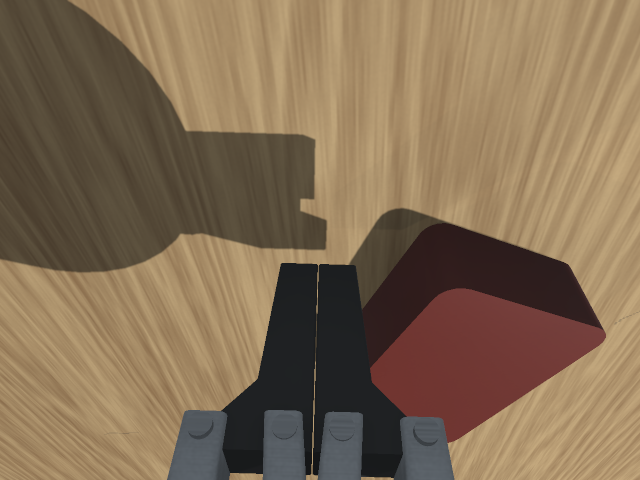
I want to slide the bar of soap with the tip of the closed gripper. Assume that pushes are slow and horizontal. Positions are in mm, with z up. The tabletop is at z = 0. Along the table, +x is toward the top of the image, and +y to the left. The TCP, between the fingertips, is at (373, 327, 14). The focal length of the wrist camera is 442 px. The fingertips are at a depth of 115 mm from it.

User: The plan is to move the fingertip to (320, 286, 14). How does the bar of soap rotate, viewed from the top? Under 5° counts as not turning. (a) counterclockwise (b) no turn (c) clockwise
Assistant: a
